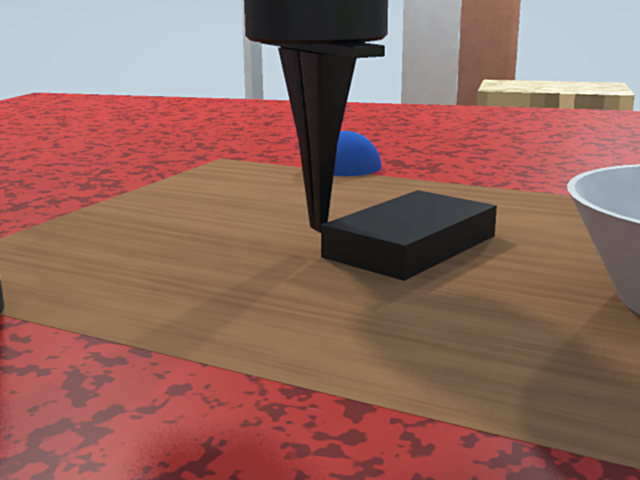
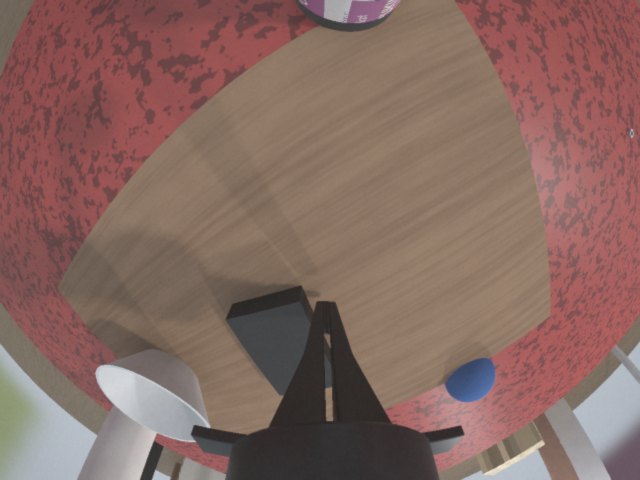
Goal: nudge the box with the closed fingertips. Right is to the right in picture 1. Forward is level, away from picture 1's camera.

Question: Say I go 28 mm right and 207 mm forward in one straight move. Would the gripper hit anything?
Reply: Yes
